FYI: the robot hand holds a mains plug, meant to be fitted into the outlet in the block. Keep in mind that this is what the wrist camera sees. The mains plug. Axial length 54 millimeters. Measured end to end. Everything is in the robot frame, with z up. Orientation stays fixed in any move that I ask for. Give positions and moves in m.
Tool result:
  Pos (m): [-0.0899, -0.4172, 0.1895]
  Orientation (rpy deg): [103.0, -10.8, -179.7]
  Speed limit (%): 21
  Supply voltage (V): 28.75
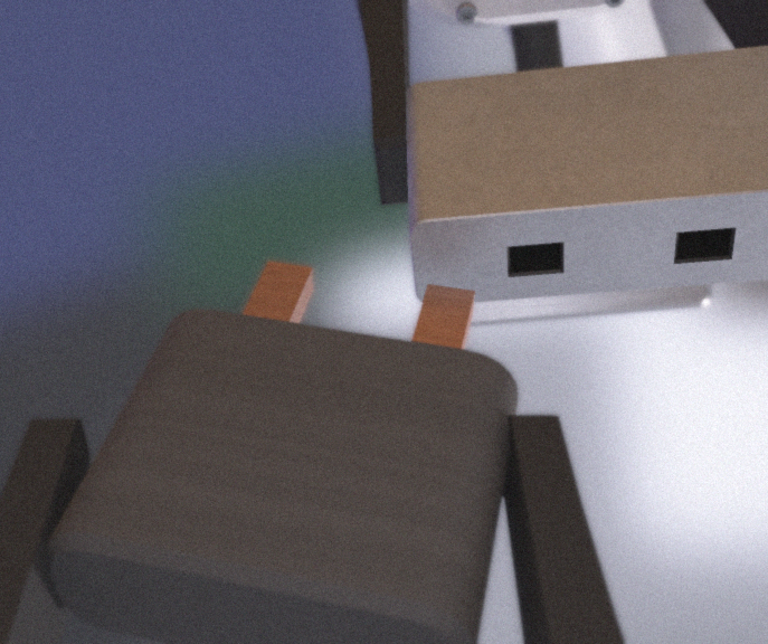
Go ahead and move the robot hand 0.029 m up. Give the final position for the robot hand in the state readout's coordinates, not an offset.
[-0.0899, -0.4172, 0.2185]
